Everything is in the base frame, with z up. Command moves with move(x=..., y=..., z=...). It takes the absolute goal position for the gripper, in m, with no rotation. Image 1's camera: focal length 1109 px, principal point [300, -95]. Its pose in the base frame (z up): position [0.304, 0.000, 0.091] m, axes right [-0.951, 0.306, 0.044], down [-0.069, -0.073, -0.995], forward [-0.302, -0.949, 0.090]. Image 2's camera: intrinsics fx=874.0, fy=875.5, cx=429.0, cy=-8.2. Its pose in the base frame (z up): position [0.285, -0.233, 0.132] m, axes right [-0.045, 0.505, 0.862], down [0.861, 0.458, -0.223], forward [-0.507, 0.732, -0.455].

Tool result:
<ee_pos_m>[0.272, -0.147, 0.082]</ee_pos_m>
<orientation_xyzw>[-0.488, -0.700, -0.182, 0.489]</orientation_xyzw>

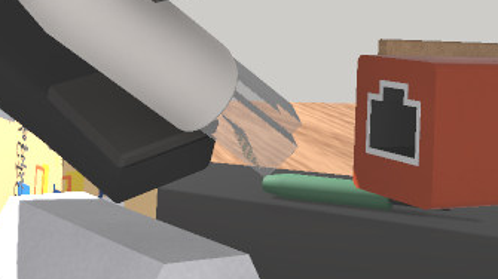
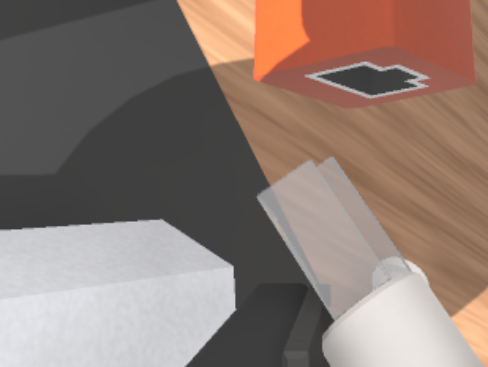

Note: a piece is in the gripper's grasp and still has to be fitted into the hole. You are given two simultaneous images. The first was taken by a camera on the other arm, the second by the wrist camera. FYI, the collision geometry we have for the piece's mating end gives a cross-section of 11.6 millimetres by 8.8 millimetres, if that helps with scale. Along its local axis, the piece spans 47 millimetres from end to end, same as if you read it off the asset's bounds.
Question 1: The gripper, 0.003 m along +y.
move(x=0.272, y=-0.144, z=0.082)
